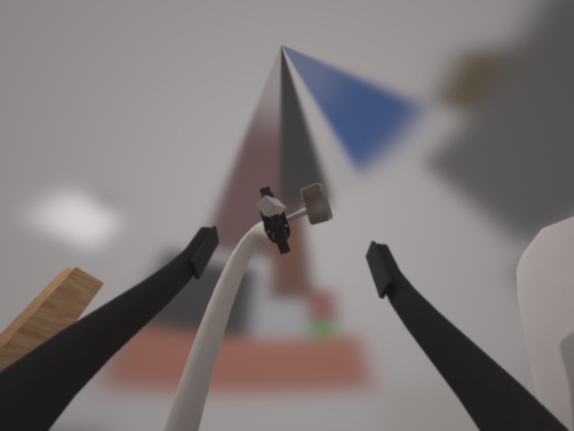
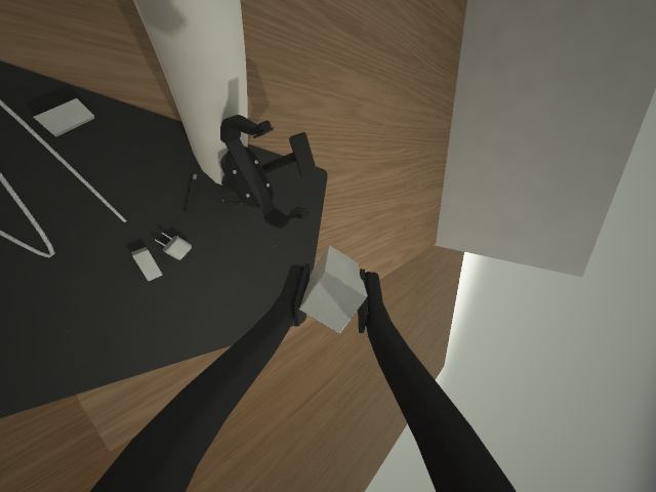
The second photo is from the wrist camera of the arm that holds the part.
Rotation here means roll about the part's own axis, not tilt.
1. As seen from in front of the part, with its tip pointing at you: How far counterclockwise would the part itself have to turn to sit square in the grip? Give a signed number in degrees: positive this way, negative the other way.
-27.8
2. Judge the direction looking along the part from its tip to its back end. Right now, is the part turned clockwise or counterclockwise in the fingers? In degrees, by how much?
Counterclockwise, 27.8 degrees
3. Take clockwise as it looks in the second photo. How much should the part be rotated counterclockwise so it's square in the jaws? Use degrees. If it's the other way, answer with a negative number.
27.8
